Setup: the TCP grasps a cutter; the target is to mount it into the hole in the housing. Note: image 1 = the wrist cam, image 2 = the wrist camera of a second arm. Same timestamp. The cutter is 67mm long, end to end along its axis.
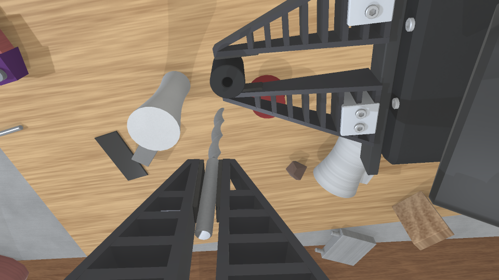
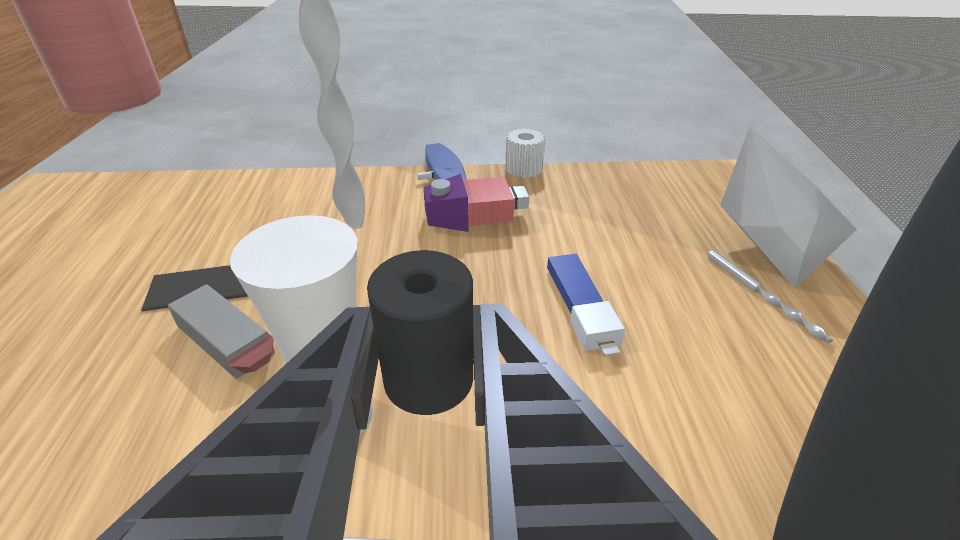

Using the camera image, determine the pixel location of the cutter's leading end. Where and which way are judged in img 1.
(220, 111)
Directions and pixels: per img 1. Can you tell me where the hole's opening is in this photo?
(227, 82)
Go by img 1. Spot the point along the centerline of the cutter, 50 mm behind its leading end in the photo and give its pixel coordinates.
(209, 189)
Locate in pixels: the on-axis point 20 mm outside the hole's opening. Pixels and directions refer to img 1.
(226, 102)
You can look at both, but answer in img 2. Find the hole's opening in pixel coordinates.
(420, 281)
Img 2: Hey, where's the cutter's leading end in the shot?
(353, 221)
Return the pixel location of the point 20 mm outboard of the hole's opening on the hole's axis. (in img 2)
(410, 165)
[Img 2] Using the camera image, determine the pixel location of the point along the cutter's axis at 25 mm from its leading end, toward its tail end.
(322, 49)
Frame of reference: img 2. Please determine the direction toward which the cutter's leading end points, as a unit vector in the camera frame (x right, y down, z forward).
[0.00, 0.78, 0.62]
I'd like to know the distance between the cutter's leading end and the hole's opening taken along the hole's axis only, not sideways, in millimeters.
7.9 mm
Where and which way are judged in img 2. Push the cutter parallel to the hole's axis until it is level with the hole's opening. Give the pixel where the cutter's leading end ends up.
(360, 262)
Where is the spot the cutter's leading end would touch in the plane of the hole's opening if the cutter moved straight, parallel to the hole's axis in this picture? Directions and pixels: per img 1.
(221, 103)
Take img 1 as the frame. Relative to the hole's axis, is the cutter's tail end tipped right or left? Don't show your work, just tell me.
left
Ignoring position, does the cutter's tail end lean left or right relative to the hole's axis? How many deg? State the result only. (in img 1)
left, 2°
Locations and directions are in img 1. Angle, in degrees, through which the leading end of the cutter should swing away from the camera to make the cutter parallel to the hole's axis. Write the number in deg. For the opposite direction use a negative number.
1
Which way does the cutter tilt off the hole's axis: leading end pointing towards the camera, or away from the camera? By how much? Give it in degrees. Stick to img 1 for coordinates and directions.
towards, 1°
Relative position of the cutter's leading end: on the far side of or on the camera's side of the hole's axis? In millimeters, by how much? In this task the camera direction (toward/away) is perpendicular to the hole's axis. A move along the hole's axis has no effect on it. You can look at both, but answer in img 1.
far side, 10.7 mm
